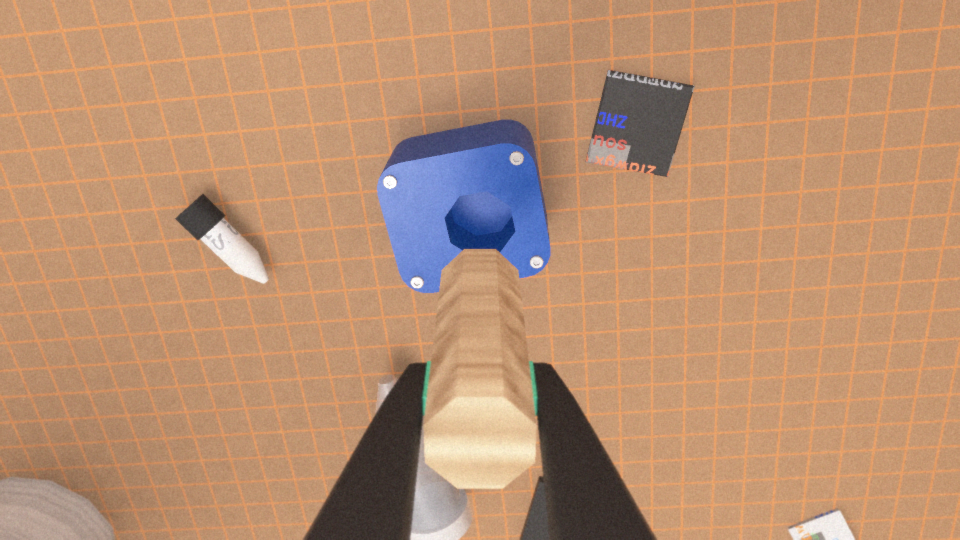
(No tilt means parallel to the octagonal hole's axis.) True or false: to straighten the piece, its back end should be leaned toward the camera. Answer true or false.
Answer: false

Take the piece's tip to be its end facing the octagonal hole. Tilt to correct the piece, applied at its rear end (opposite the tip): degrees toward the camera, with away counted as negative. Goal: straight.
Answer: -2°

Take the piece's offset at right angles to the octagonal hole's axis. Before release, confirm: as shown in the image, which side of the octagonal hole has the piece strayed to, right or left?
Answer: Right

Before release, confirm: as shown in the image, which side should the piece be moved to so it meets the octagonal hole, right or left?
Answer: Left

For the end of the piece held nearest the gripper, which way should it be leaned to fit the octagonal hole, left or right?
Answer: left

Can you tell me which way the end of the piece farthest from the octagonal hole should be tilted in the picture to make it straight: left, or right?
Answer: Left
